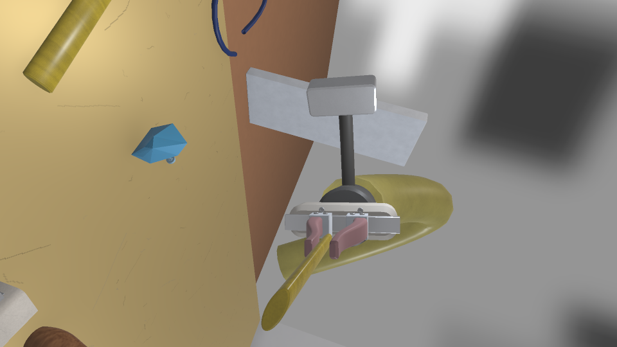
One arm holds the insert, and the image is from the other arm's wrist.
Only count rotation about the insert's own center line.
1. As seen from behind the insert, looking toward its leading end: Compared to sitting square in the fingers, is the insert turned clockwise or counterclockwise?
counterclockwise
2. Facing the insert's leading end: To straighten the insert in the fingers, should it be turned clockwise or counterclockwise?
counterclockwise
